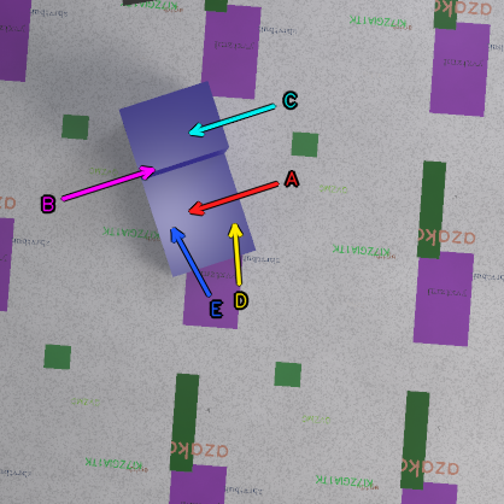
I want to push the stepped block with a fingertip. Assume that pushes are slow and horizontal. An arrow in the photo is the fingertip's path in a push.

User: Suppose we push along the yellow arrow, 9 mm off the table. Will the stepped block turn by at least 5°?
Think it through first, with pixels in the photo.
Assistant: The push goes from (239, 284) to (234, 225).
In the photo, it goes mostly up.
The center of mass is at (182, 162).
The push's line passes right of the center of mass.
Pushing up, right of the center of mass, turns it counterclockwise.
Answer: Yes
